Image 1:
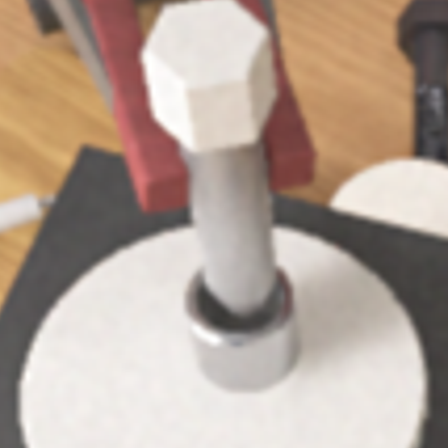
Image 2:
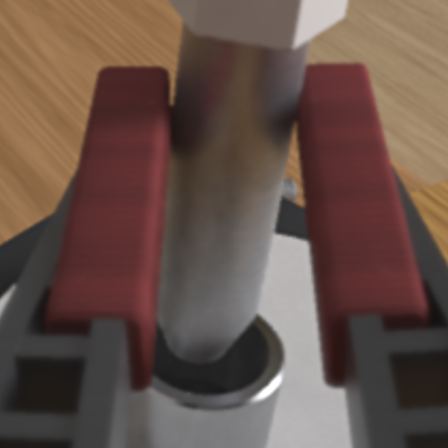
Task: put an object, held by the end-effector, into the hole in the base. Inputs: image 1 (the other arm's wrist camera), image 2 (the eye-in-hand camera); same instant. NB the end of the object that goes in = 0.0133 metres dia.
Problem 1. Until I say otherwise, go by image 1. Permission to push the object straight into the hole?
Yes. It's lined up and straight, so slide it straight in.
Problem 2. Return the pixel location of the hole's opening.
(239, 297)
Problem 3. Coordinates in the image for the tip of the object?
(245, 298)
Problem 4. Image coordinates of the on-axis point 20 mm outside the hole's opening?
(228, 225)
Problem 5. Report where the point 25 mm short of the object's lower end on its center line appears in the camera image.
(231, 206)
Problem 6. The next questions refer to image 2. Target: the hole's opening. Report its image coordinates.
(203, 347)
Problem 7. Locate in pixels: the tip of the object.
(197, 342)
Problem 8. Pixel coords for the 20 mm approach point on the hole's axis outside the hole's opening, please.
(224, 225)
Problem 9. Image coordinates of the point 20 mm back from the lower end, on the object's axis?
(216, 220)
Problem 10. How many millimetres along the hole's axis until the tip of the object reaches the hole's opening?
0.2 mm
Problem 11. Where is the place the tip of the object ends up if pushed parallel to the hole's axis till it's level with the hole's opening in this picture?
(196, 343)
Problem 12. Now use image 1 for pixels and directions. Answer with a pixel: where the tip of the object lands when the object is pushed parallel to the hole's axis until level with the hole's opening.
(245, 298)
